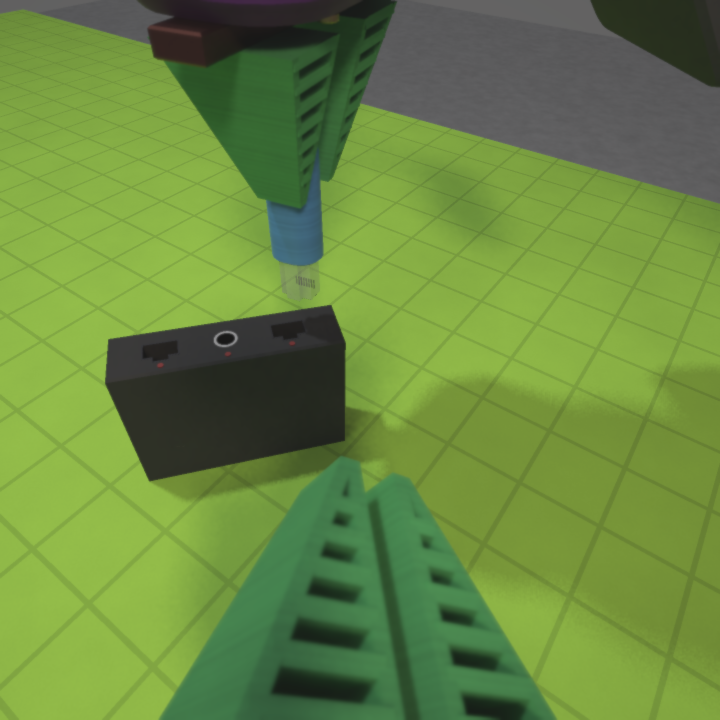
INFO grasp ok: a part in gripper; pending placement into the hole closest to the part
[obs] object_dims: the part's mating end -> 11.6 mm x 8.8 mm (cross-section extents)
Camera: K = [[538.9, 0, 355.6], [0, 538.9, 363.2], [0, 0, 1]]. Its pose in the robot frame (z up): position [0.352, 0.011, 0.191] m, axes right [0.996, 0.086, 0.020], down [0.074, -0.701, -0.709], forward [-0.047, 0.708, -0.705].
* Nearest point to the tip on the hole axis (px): [285, 297]
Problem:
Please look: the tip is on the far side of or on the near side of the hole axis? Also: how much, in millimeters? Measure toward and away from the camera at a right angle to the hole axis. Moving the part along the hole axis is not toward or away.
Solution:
3 mm to the far side
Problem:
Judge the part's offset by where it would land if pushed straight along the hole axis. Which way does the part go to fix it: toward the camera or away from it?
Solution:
Toward the camera, 3 mm.
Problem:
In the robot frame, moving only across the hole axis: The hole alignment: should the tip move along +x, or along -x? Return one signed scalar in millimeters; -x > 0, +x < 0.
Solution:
5
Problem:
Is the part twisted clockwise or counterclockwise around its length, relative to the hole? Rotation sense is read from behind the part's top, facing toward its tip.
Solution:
Clockwise
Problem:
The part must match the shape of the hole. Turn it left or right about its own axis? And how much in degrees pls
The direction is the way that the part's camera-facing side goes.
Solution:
39° right
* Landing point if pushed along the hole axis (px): [303, 323]
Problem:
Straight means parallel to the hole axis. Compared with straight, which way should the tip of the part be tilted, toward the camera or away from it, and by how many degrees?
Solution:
Away from the camera, 4°
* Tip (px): [301, 292]
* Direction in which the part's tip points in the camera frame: [0.00, 0.75, 0.66]
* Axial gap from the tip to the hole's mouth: 15 mm
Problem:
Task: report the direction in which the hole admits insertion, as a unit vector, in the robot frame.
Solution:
[0.00, 0.00, -1.00]
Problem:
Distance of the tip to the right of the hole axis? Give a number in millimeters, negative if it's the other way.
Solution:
6
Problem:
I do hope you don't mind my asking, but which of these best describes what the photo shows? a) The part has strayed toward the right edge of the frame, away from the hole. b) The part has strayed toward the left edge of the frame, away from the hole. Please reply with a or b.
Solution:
a
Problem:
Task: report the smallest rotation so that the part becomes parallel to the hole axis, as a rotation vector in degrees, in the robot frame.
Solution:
[4, 2, 0]
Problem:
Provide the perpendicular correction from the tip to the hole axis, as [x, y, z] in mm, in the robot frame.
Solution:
[-5.1, -3.7, 0.0]
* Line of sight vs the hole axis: 49°
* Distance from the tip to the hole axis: 6 mm
